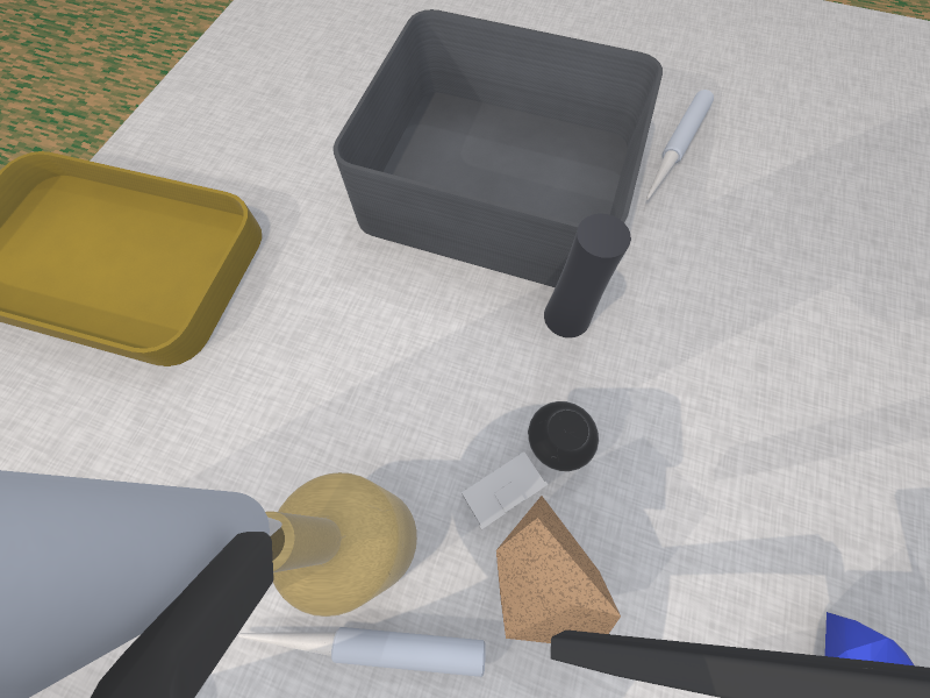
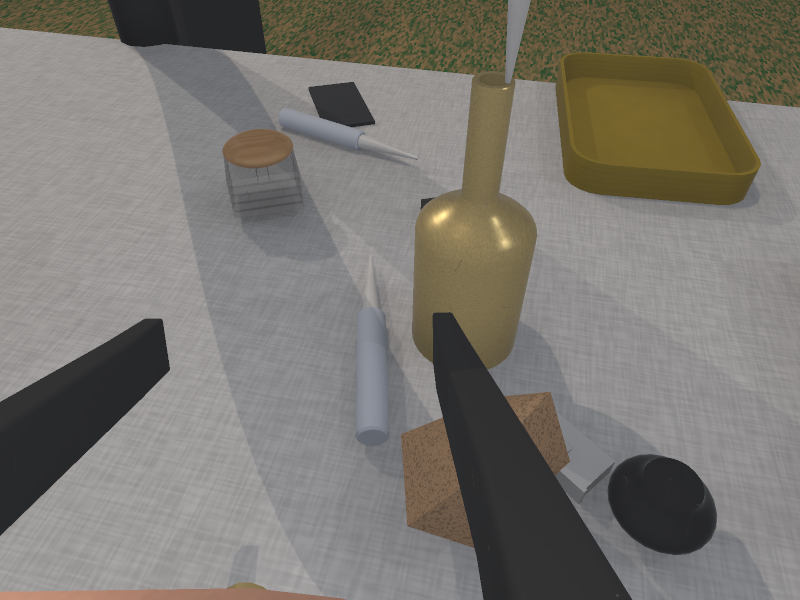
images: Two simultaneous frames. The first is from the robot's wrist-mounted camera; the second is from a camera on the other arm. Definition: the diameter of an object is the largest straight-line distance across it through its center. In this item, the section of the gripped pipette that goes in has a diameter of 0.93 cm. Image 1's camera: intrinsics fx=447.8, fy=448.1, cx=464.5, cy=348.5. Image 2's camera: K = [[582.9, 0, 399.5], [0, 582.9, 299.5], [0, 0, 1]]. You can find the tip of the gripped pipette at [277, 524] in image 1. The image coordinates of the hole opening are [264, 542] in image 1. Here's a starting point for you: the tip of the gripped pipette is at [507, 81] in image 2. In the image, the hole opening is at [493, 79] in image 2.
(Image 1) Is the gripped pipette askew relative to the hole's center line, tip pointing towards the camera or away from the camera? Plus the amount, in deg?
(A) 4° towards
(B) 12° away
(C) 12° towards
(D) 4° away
B
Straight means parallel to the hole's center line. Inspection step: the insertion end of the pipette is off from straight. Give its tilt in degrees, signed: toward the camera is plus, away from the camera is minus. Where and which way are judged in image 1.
-12°
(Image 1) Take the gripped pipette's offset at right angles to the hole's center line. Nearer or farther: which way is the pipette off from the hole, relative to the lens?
Nearer
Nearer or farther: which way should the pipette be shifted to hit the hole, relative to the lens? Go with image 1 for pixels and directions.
Farther
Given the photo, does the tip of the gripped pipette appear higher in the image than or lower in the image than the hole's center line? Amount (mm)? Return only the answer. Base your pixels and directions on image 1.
higher, 4 mm
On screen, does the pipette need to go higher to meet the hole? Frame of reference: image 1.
No
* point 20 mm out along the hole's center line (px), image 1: [224, 543]
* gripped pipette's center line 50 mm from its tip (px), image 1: [214, 538]
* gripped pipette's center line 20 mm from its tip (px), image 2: [515, 25]
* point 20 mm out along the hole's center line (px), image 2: [501, 17]
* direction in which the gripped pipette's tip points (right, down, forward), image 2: [0.03, 0.55, 0.83]
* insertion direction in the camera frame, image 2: [-0.01, 0.72, 0.70]
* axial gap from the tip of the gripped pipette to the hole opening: 0 mm
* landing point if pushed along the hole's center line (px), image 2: [507, 82]
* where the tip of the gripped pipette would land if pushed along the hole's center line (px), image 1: [278, 524]
